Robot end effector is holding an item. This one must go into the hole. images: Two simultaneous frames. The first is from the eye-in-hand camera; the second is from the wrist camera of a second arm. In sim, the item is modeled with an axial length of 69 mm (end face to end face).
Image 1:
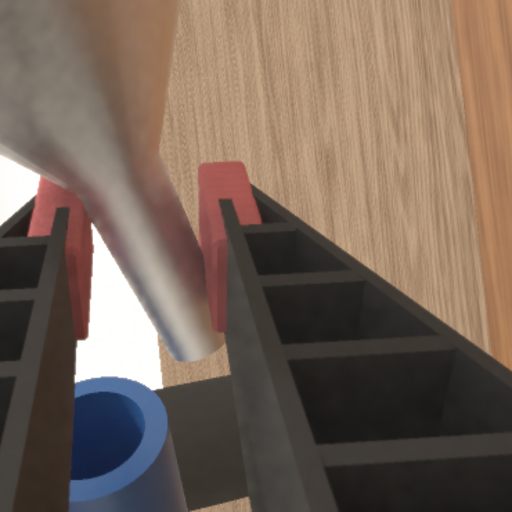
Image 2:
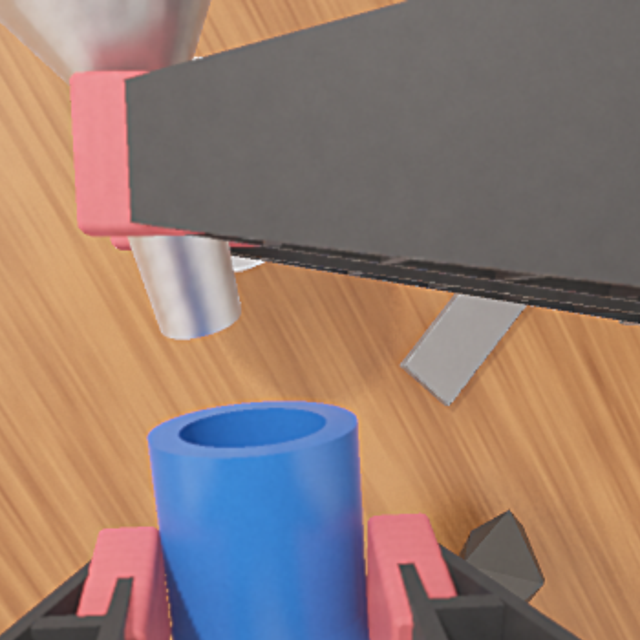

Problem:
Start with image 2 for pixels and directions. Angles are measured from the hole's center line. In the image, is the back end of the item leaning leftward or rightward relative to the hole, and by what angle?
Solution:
Leftward, 8°
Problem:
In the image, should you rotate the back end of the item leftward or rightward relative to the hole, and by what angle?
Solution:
Rightward, 8°
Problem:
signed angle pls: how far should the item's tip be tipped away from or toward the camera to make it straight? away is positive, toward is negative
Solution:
-15°
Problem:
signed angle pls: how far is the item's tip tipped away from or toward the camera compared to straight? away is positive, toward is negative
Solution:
+15°
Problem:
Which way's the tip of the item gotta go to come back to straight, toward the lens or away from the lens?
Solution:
Toward
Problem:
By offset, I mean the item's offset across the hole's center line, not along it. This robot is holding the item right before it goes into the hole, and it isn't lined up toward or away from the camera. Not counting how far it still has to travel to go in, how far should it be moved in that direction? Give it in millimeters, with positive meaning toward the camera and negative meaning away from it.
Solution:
+17.1 mm
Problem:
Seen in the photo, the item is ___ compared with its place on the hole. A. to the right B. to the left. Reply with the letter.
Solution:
B
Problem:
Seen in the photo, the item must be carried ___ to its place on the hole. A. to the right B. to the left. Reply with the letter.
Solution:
A
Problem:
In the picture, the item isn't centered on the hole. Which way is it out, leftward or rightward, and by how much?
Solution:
Leftward, 4.4 mm
